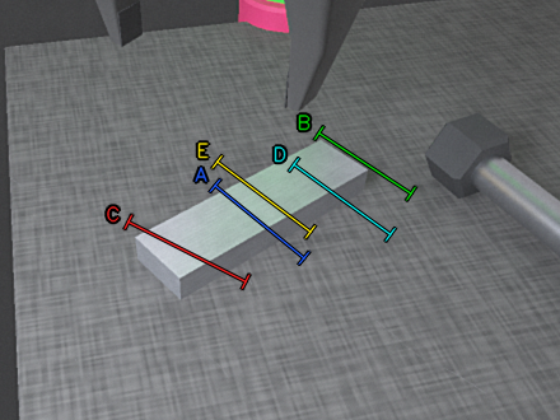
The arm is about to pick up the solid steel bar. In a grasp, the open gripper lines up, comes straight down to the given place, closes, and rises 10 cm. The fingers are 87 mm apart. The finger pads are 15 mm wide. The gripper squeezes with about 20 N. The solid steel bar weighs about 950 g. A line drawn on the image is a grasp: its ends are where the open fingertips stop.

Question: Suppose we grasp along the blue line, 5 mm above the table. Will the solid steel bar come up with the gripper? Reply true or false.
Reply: true
